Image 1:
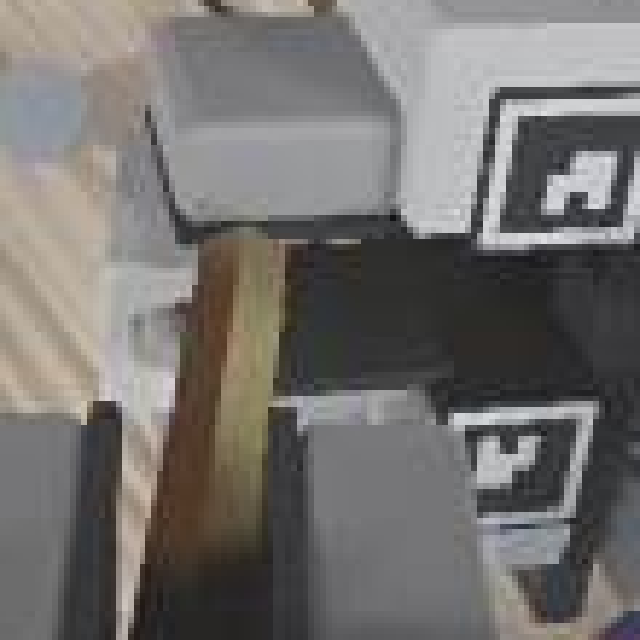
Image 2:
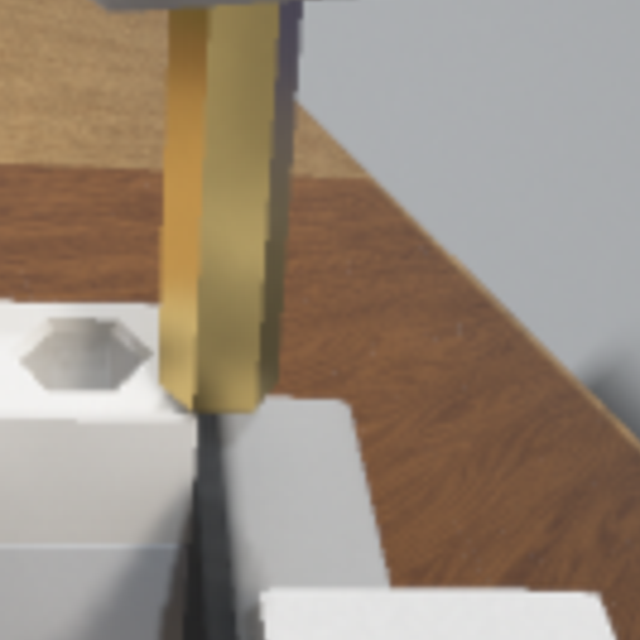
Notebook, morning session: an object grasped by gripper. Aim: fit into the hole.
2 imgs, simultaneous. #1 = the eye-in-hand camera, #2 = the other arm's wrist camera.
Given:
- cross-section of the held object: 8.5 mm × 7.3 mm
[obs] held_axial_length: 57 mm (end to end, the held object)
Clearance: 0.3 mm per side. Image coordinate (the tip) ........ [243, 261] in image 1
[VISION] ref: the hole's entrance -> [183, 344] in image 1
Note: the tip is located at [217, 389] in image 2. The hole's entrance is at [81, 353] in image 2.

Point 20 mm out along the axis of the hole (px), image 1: [174, 507]
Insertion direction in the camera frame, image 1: [-0.02, -0.45, 0.89]
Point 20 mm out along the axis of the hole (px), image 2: [88, 101]
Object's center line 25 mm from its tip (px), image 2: [234, 43]
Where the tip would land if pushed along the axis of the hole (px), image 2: [217, 394]
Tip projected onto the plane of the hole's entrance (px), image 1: [243, 258]
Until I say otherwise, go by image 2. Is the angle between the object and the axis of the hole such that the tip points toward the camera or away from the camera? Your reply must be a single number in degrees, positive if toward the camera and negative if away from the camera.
5
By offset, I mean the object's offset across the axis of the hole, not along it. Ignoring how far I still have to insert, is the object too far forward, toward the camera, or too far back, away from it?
It's too far forward.
